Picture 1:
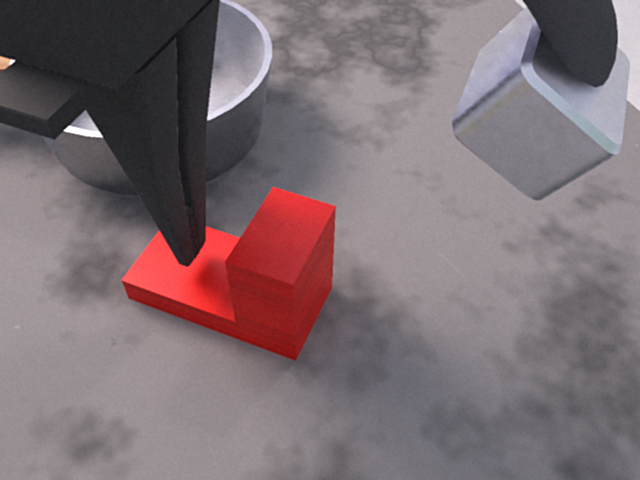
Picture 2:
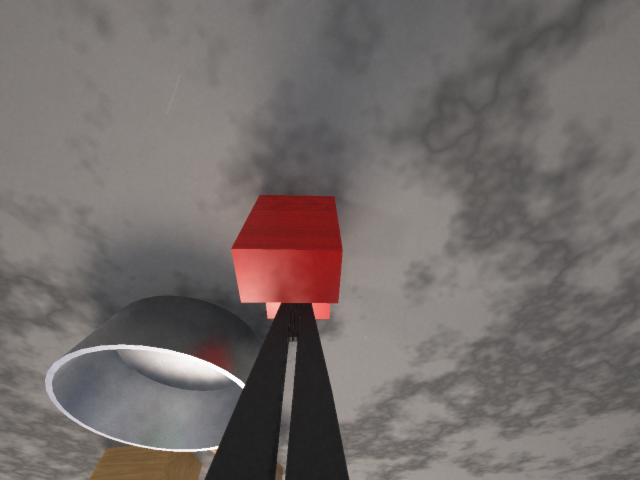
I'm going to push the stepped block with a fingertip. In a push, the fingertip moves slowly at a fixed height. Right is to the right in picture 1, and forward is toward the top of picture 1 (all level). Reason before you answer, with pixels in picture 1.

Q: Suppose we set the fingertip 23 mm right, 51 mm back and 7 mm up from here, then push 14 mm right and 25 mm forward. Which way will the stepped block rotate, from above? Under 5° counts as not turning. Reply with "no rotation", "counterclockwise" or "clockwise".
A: Center of mass: (254, 275)
Path: (235, 351) to (278, 295)
Looking along the push, its line passes 16 mm right of the center of mass.
Pushing on the right turns it counterclockwise.
Answer: counterclockwise
